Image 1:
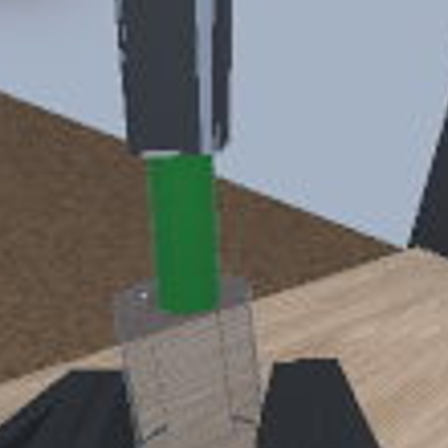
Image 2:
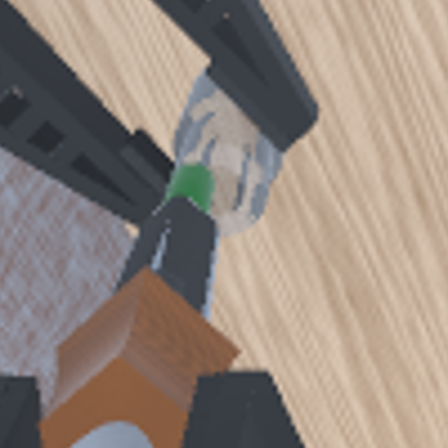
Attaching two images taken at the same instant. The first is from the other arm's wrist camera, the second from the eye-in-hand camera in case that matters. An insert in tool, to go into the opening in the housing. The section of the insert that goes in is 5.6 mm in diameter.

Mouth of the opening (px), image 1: (180, 294)
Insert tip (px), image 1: (189, 303)
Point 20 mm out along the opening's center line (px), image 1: (152, 71)
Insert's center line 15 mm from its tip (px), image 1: (179, 130)
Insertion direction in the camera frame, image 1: [0.06, 0.95, 0.32]
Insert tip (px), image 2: (193, 182)
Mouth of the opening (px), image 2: (218, 191)
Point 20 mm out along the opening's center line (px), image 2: (203, 255)
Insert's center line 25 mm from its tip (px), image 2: (166, 279)
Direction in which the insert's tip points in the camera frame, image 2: [0.03, -0.44, 0.90]
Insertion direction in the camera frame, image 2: [0.01, -0.37, 0.93]
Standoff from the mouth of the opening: 0.3 mm
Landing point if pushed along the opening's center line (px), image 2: (193, 181)
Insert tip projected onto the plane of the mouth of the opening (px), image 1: (189, 306)
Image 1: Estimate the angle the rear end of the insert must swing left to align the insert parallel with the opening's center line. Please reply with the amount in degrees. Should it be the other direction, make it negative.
4
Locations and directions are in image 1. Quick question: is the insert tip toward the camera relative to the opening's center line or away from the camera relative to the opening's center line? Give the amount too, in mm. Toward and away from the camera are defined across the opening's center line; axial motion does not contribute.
3.3 mm toward
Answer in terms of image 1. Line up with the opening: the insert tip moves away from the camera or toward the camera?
Away
